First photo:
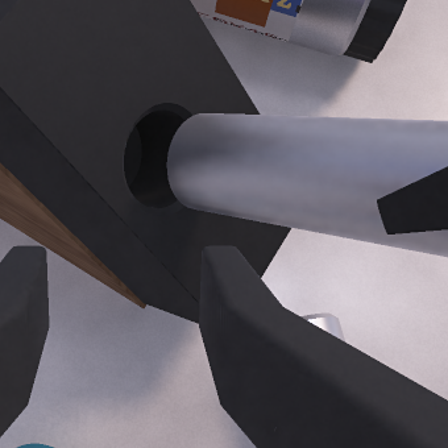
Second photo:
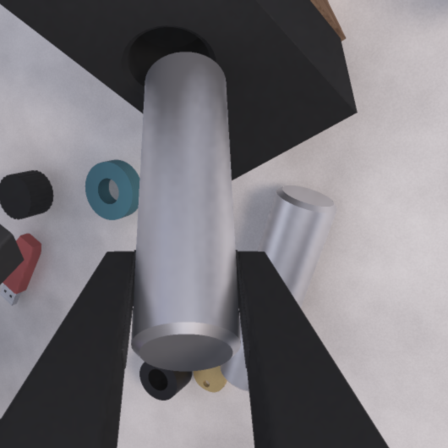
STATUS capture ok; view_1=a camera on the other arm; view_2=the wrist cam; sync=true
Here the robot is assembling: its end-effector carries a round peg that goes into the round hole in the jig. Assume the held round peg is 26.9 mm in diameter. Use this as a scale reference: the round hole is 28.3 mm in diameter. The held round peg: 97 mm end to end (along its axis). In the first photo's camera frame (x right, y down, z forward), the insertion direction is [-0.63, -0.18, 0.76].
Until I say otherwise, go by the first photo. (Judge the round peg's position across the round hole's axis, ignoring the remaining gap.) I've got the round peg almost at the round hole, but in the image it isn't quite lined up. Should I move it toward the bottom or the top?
bottom
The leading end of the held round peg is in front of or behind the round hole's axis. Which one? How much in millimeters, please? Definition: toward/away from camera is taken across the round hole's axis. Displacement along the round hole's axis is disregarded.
Behind, 6 mm
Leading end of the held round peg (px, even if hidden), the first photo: (197, 161)
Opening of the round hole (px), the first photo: (166, 160)
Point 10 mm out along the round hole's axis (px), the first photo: (190, 163)
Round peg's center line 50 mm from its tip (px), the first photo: (354, 178)
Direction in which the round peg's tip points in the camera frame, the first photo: [-0.63, -0.18, 0.76]
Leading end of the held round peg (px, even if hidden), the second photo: (185, 81)
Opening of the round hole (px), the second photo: (168, 66)
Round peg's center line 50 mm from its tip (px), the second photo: (185, 200)
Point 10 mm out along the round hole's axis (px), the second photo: (168, 86)
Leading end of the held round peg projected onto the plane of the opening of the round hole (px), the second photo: (185, 67)
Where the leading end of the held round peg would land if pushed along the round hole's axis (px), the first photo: (180, 159)
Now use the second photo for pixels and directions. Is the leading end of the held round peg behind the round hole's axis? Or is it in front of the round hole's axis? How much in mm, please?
0 mm
